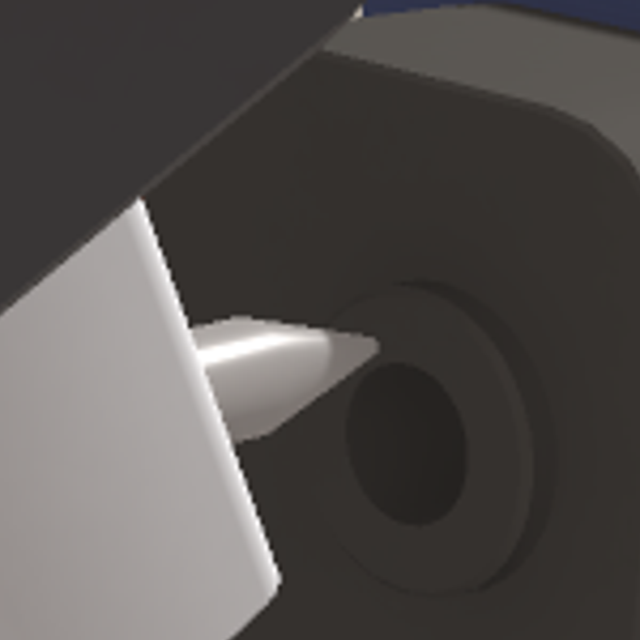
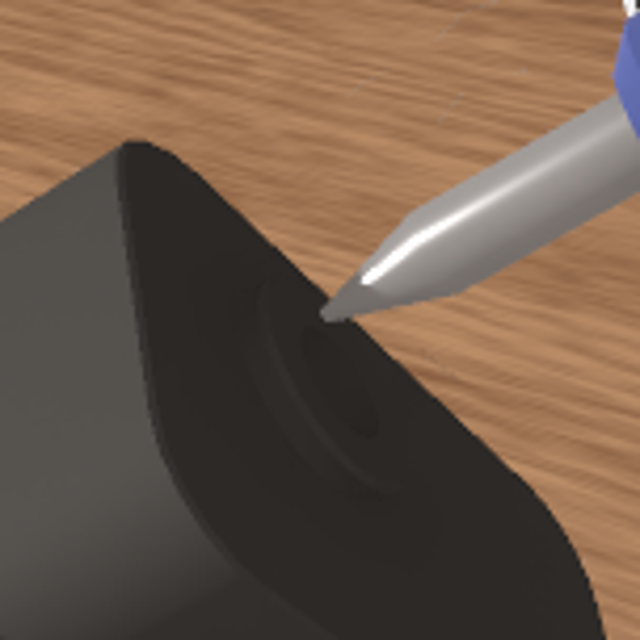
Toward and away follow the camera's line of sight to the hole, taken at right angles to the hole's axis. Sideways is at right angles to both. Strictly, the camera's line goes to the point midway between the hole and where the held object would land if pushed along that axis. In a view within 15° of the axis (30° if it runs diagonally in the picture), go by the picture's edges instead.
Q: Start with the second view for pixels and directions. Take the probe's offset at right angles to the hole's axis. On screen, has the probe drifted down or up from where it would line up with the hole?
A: Up
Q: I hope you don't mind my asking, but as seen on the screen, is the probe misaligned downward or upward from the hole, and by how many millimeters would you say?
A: Upward, 4 mm
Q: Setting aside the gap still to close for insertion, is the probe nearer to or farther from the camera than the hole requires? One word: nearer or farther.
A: nearer
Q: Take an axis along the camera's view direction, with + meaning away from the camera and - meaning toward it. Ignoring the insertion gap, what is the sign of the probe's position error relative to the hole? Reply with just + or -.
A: -
